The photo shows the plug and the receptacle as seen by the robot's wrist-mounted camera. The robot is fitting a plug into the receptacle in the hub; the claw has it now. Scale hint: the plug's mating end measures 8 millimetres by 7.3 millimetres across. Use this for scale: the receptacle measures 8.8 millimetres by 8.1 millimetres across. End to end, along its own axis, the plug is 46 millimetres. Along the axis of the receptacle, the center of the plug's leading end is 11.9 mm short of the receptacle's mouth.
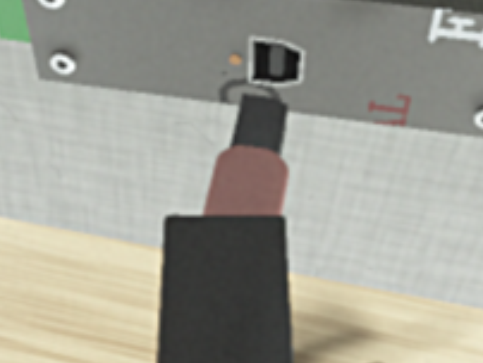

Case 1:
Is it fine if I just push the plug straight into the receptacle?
Yes. It's lined up and straight, so slide it straight in.
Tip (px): x=264, y=113
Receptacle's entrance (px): x=276, y=63
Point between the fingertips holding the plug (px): x=224, y=265
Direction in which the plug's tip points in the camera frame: [0.18, -0.81, 0.55]
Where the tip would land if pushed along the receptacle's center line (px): x=276, y=63
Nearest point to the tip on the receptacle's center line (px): x=264, y=113
